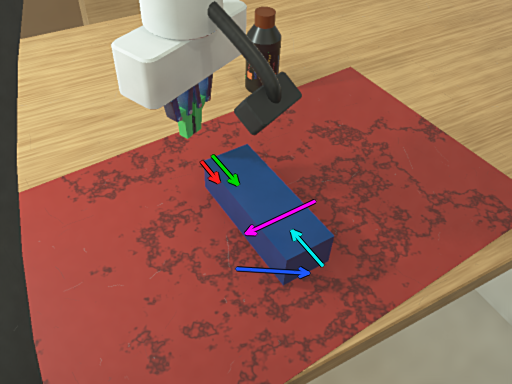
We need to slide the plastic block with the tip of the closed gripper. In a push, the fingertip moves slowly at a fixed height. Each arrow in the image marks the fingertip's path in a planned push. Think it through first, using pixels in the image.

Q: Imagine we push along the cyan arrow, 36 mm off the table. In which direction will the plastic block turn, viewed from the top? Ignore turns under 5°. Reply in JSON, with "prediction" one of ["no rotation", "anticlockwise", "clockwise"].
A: Center of mass: (263, 209)
Path: (322, 265) to (292, 231)
The line of the push goes through the center of mass.
That leaves almost no lever to turn it.
Answer: {"prediction": "no rotation"}
